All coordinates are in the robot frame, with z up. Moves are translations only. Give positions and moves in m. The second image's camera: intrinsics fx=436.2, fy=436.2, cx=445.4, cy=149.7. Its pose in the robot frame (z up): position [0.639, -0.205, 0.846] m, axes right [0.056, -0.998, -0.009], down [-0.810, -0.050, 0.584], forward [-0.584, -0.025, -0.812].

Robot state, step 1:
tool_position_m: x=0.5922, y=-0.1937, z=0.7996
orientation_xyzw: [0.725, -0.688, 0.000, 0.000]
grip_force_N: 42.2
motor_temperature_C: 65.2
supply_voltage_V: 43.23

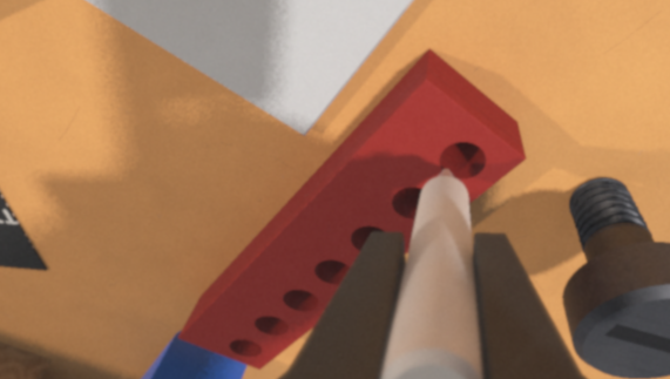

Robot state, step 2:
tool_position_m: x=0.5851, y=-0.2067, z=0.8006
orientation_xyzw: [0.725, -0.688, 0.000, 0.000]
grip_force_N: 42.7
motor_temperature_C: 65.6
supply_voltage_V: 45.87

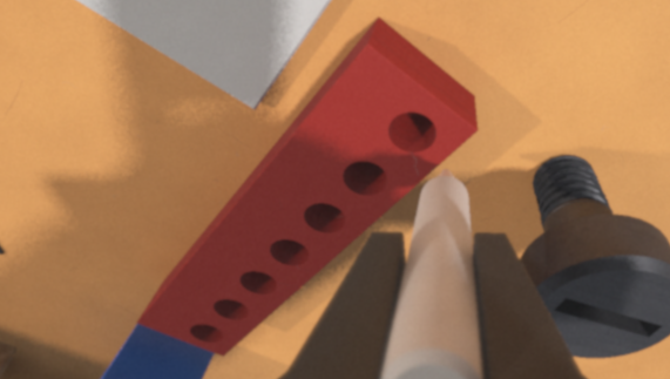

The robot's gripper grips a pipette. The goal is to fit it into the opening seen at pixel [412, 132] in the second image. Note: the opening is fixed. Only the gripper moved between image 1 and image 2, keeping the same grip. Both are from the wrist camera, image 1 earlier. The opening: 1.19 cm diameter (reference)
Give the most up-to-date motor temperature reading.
65.6 C

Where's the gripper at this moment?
x=0.5851, y=-0.2067, z=0.8006

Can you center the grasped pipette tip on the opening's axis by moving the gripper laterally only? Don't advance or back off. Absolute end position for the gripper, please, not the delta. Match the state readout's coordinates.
x=0.5947, y=-0.1978, z=0.8006

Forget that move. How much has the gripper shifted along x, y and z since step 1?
x=-0.0071, y=-0.0130, z=0.0010
